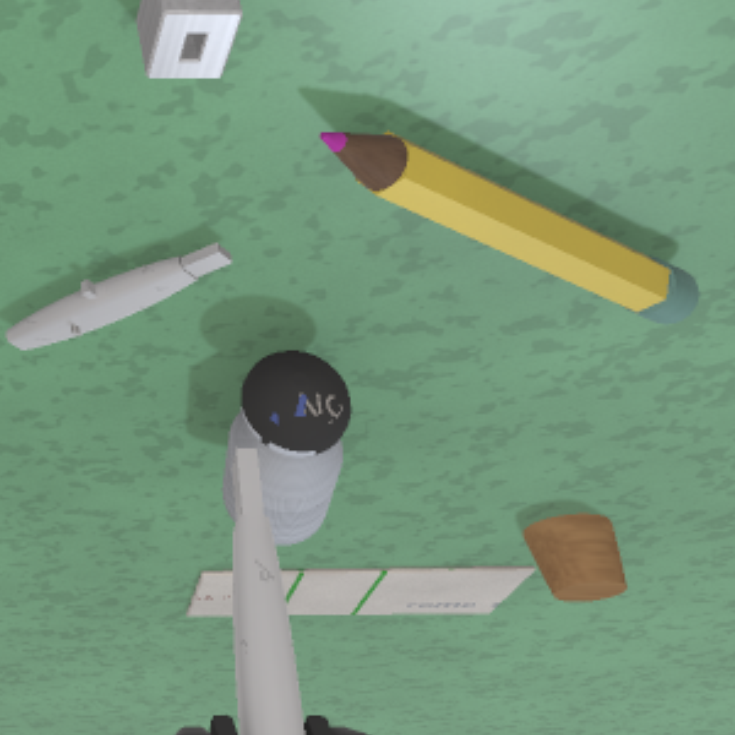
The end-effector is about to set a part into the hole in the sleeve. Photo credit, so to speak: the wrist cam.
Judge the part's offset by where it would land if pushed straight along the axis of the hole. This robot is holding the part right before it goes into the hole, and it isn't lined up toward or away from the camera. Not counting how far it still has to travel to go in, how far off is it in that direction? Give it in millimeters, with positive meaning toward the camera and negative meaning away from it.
-4 mm

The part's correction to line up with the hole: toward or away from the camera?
Toward

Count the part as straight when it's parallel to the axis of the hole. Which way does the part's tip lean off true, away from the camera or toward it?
Away

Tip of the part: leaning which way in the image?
Right

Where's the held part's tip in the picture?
(244, 457)

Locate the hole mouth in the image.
(193, 47)

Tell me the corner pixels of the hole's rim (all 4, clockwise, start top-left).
(188, 34), (206, 34), (198, 60), (180, 60)

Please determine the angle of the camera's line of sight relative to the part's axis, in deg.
64

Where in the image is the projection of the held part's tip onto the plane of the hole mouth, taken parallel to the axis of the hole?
(167, 70)

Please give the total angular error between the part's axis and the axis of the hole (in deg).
6
